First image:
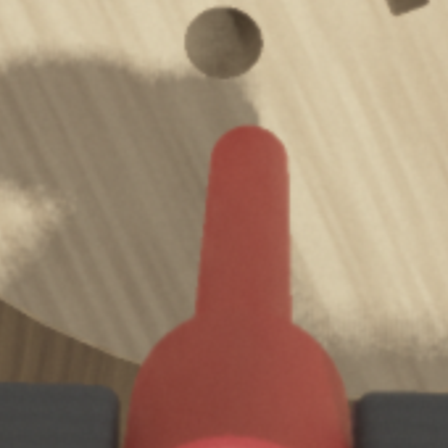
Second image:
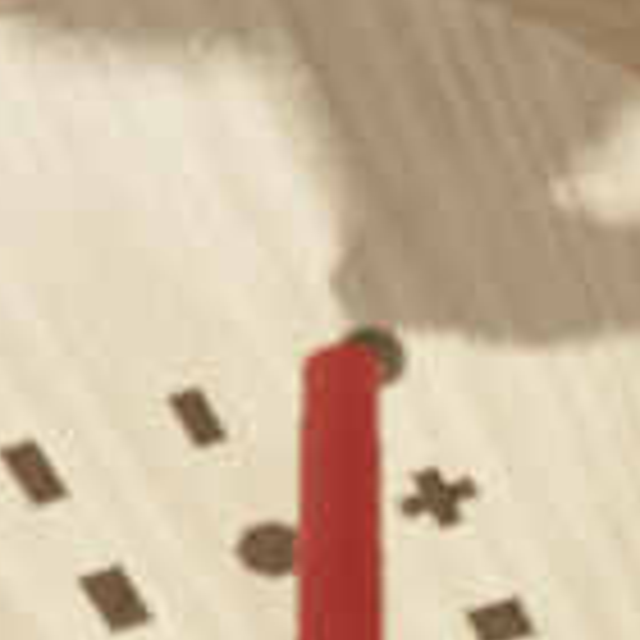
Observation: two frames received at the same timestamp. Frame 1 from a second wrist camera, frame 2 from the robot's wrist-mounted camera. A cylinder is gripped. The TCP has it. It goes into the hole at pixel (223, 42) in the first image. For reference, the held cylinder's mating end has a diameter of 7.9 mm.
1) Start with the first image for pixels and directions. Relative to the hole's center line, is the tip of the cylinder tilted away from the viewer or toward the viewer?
Away

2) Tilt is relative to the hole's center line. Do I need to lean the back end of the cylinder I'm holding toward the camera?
No.

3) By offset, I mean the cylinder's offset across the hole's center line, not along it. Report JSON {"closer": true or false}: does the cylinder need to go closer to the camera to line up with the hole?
{"closer": true}

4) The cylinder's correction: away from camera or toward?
Toward the camera.

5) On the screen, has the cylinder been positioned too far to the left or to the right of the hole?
It has been positioned too far to the right.
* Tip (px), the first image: [249, 163]
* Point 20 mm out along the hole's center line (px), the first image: [219, 134]
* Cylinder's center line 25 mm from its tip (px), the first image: [245, 251]
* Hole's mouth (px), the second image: [368, 360]
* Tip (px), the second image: [340, 370]
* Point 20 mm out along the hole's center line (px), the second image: [369, 481]
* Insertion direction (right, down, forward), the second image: [0.03, -0.56, 0.83]
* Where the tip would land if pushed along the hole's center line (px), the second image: [341, 301]
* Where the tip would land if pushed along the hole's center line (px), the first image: [250, 106]
